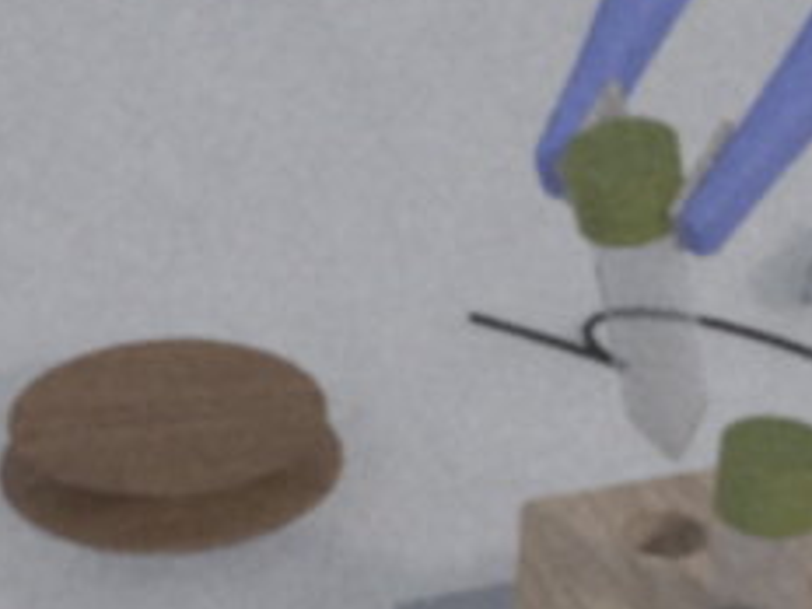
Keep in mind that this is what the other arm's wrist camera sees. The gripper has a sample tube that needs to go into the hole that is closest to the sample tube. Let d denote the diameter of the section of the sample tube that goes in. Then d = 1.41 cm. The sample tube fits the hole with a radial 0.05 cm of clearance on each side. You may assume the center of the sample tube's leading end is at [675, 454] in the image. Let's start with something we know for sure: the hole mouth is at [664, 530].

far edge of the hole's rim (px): [666, 507]
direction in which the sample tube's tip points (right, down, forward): [0.23, 0.66, 0.71]
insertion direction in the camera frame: [-0.02, 0.82, 0.57]
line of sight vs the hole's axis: 57°
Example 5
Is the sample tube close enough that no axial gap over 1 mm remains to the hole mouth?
no
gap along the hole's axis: 11.1 mm
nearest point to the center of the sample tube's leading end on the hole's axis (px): [670, 475]
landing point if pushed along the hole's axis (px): [669, 509]
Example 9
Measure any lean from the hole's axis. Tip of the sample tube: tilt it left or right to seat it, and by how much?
Left by 12°
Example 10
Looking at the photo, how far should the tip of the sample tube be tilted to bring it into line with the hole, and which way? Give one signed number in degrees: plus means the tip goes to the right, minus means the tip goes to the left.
-12°
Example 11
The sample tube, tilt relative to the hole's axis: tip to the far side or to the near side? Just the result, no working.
far side
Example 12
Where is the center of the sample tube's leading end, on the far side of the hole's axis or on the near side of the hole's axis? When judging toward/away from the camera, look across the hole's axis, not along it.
far side
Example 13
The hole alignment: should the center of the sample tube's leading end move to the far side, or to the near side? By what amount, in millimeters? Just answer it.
near side, 7.0 mm
